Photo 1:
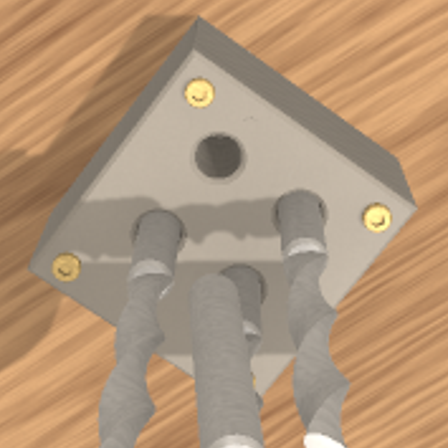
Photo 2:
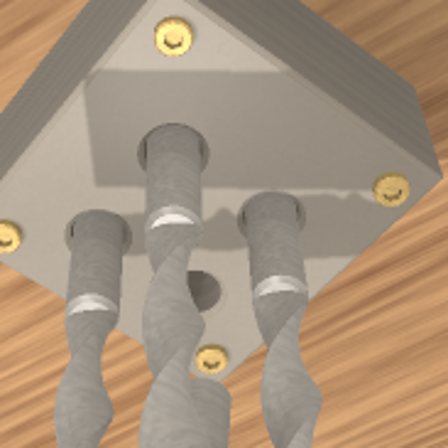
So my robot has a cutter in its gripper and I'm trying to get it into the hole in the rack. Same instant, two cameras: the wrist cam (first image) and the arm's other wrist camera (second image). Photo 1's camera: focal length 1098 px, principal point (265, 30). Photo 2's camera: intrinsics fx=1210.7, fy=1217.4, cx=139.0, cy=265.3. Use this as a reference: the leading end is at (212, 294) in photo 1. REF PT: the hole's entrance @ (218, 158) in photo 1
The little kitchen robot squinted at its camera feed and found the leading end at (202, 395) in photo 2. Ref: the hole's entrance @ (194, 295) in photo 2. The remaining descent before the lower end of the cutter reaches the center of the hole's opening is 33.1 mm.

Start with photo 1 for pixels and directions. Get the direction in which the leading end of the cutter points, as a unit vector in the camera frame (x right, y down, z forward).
[-0.11, -0.23, 0.97]

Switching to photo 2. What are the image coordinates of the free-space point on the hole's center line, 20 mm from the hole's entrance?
(196, 383)

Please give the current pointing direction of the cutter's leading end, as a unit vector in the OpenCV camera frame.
[0.11, -0.61, 0.79]

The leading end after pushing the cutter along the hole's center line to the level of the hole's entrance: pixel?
(197, 243)

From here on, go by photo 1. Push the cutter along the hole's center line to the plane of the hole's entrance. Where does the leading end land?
(217, 210)

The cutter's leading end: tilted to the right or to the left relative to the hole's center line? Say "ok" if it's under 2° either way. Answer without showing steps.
Left

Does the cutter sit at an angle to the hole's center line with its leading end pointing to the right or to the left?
Left

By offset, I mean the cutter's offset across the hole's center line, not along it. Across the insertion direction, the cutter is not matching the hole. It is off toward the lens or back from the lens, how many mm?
Back from the lens, 10 mm.

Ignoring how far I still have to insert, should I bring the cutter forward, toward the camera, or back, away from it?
I should bring it forward.

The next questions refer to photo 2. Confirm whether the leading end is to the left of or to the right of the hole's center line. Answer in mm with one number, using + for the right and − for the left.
1
